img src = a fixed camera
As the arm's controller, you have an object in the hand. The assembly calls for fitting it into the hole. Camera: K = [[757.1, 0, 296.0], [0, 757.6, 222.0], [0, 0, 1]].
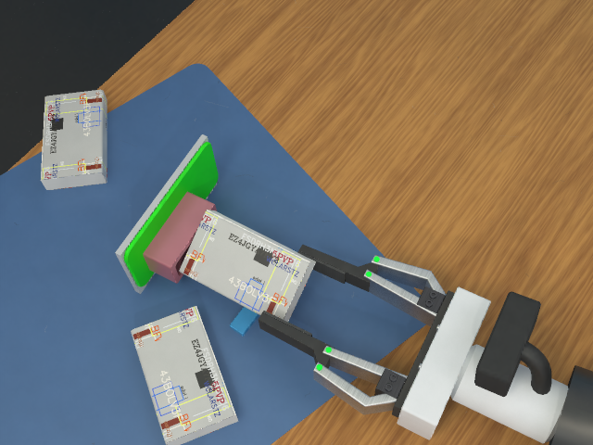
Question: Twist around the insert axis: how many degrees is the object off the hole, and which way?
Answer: 30°, counterclockwise

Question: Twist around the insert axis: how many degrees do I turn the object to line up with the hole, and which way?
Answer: 30°, clockwise

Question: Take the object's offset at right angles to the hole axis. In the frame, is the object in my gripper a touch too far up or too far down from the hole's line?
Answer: up

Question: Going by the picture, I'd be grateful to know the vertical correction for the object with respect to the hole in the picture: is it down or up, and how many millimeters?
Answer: Down, 2.4 mm

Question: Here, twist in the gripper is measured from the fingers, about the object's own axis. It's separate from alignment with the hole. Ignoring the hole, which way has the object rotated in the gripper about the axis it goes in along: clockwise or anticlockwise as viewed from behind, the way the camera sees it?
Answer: anticlockwise

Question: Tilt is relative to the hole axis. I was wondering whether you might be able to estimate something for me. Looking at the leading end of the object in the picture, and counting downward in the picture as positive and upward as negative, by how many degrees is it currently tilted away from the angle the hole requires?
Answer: -2°

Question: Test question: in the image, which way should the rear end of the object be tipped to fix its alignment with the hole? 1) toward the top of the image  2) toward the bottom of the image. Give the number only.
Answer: 1
